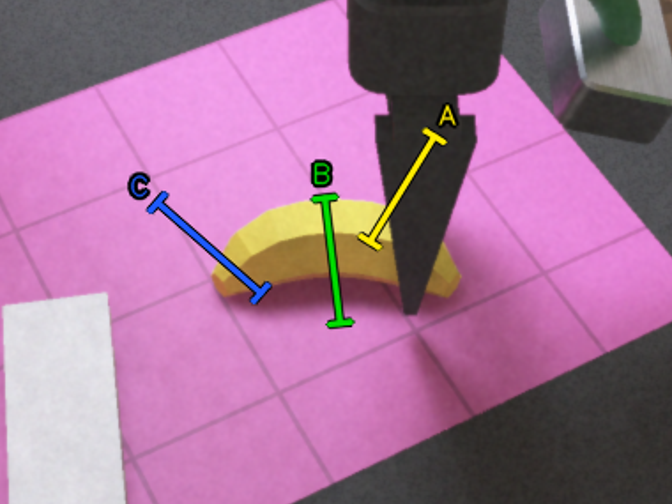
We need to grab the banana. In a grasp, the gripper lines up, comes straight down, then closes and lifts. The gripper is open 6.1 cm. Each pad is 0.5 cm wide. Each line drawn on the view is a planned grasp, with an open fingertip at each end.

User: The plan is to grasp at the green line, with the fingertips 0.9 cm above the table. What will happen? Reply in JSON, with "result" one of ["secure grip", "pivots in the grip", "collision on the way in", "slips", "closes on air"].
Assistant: {"result": "secure grip"}
